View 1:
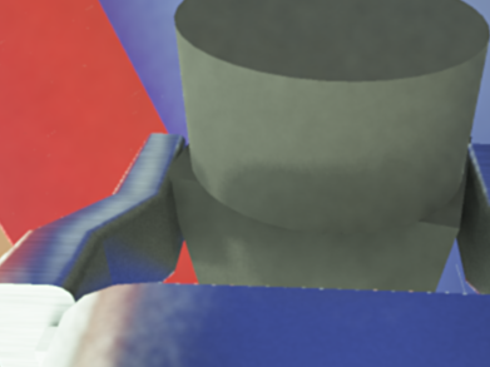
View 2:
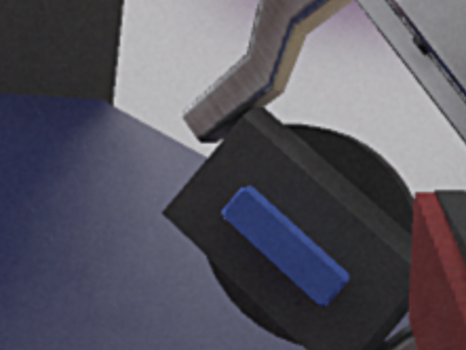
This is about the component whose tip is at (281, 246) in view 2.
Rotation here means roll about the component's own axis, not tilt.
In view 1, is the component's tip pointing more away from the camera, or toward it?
away
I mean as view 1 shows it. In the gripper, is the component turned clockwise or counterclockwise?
clockwise
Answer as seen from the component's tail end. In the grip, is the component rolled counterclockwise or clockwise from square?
clockwise
